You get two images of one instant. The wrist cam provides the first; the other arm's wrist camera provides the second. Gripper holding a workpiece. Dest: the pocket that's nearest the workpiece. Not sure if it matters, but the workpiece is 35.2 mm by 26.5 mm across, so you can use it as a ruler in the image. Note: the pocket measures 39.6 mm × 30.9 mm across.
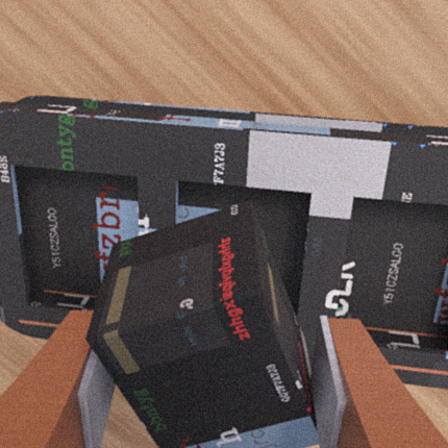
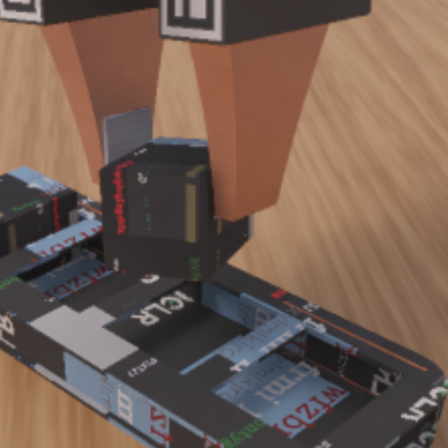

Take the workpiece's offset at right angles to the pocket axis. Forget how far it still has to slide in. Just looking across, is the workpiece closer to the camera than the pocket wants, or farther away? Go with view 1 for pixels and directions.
closer
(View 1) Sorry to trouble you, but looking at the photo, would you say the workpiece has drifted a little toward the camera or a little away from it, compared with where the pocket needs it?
toward
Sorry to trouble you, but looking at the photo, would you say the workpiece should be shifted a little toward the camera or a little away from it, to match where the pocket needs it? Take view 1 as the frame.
away
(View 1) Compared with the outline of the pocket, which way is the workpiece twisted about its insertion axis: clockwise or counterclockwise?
It's twisted counterclockwise.
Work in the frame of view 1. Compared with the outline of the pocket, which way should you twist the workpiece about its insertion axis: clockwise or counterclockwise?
Twist it clockwise.
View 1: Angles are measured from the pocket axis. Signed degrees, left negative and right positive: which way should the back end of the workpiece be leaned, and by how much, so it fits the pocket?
-10.1°
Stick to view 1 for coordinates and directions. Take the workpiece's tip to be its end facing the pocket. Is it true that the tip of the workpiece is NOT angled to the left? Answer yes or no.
no
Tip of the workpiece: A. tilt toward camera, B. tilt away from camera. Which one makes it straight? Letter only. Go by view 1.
B
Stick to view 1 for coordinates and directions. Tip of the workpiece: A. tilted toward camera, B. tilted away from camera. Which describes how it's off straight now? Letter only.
A
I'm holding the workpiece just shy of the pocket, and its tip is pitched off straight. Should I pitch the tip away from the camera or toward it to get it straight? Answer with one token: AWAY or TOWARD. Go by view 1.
AWAY
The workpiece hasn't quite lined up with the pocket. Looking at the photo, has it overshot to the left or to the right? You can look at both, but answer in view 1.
It has overshot to the left.
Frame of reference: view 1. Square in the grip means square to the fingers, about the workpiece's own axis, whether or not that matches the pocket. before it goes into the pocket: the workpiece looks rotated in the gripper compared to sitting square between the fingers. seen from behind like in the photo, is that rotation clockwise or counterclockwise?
counterclockwise
